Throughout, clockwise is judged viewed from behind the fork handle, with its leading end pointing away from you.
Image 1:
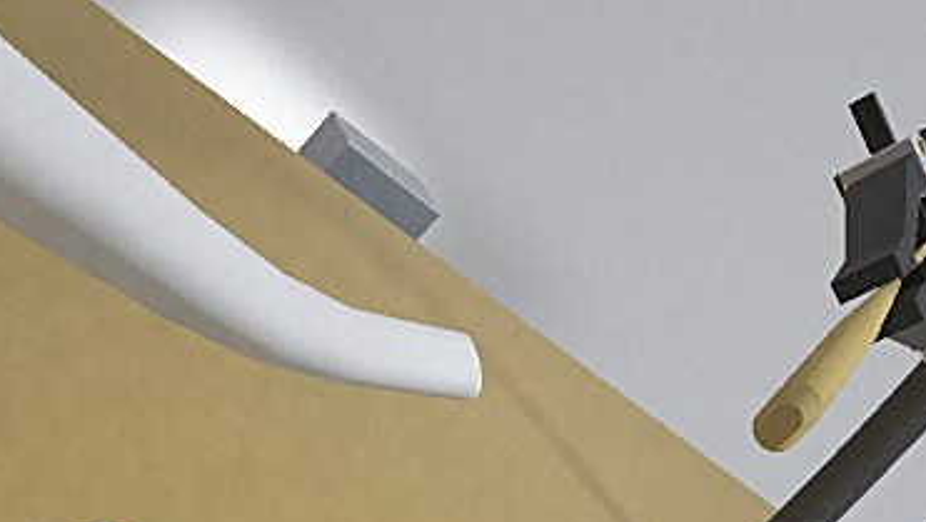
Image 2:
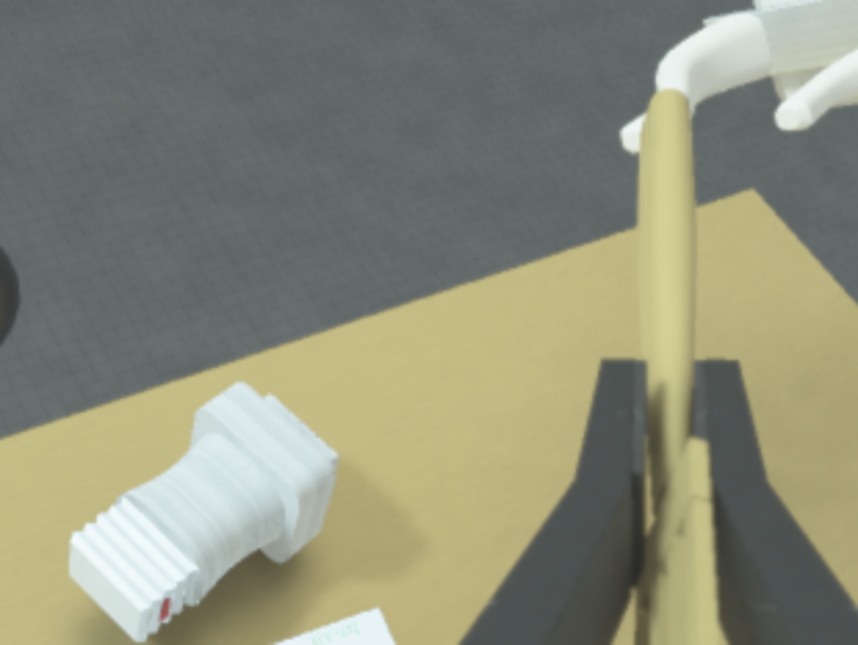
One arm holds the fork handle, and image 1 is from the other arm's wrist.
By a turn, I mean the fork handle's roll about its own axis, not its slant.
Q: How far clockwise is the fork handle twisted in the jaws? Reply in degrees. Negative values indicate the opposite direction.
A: 19
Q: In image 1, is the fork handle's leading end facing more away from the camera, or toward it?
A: Toward
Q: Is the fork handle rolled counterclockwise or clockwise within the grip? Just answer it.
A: Clockwise
